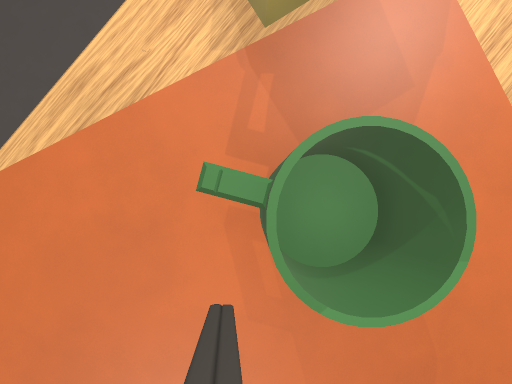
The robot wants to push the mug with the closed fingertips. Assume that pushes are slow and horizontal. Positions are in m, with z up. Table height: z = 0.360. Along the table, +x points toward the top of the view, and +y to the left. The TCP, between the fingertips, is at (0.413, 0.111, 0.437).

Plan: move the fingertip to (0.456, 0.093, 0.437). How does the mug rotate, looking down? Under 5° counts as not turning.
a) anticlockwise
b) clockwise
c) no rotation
b

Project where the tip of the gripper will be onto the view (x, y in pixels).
(269, 204)

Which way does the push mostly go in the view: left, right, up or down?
up

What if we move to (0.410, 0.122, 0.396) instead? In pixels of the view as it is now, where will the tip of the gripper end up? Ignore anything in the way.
(207, 293)

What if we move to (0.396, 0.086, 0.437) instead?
(288, 361)

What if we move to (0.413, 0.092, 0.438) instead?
(274, 316)

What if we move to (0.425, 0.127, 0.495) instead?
(127, 354)

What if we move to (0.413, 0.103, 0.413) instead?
(244, 297)

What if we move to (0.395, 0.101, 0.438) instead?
(250, 364)

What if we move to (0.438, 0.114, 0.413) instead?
(221, 241)
